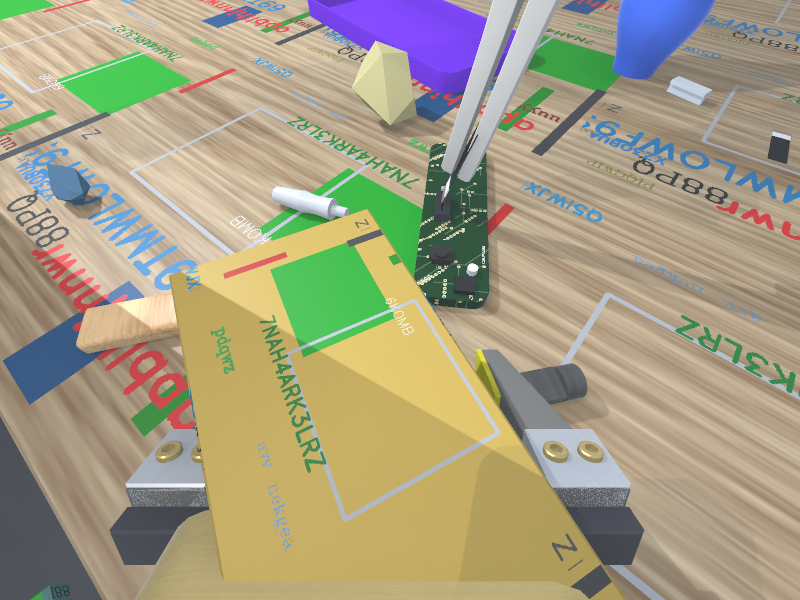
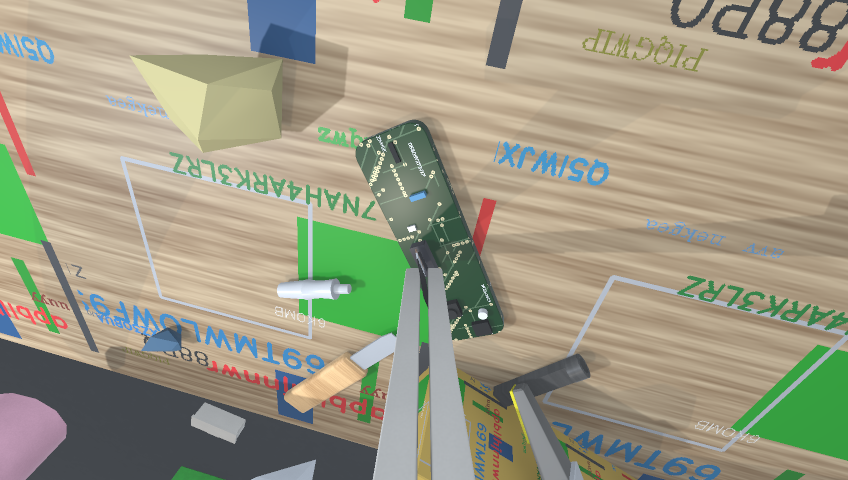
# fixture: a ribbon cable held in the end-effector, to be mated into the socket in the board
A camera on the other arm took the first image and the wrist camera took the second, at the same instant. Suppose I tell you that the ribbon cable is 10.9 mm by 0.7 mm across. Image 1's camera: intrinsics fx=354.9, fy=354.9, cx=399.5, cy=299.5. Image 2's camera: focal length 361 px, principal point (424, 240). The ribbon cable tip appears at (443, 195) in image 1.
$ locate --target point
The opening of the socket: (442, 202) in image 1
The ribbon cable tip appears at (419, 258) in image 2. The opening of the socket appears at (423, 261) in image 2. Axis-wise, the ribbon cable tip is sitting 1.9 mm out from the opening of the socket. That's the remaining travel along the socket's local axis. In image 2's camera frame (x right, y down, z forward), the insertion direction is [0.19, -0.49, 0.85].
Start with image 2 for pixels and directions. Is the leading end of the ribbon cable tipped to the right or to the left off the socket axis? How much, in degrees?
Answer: 14° left

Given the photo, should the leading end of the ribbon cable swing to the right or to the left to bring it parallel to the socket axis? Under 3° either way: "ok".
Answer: Right

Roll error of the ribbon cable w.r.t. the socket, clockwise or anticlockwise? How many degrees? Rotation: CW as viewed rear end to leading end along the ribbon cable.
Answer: 4° clockwise

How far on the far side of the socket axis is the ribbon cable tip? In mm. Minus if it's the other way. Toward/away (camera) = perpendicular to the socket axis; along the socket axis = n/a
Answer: -3

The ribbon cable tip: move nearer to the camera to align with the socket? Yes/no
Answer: No

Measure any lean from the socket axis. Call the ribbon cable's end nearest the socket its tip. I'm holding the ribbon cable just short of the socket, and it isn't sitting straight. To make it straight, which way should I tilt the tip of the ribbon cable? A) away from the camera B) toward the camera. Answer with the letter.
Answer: B

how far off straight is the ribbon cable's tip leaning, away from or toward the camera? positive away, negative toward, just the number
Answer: +9°

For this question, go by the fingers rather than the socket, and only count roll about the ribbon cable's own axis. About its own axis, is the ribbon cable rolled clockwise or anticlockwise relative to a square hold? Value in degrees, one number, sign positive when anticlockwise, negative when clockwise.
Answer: 19
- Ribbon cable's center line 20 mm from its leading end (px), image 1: (458, 167)
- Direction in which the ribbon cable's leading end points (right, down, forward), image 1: [-0.28, 0.47, 0.84]
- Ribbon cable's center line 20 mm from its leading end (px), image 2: (423, 278)
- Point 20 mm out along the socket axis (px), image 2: (415, 284)
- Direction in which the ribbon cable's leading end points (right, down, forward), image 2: [-0.10, -0.43, 0.90]
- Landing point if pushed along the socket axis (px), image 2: (420, 256)
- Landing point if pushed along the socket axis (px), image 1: (442, 198)

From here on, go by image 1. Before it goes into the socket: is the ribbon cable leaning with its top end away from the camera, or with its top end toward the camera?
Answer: toward

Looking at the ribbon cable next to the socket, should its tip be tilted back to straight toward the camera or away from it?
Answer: Its tip should be tilted back toward the camera.

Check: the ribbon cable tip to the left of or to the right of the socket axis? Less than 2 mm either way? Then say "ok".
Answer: ok
